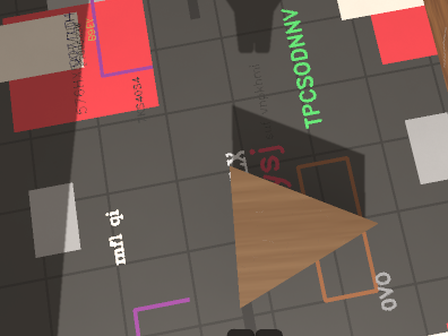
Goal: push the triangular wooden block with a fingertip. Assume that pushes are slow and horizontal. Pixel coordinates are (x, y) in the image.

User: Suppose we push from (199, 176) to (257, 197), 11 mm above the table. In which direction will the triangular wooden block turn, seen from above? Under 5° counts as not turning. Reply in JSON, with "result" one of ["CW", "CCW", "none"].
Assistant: {"result": "CW"}
